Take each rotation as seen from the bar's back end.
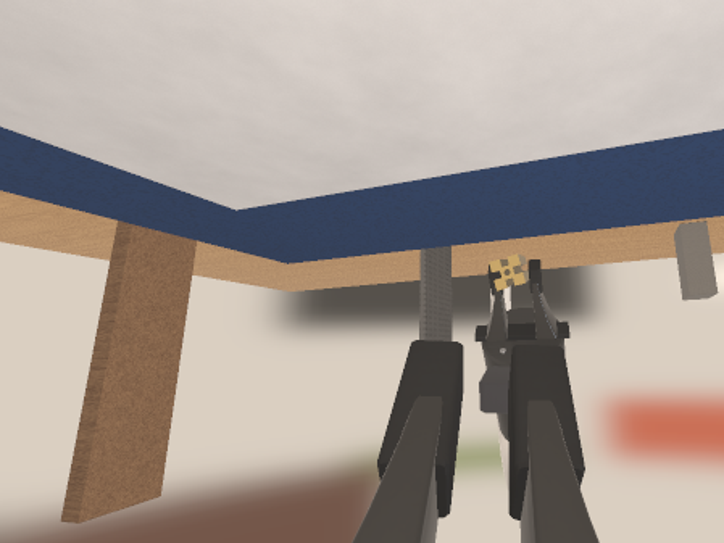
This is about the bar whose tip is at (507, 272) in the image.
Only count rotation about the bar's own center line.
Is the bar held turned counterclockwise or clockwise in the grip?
Clockwise
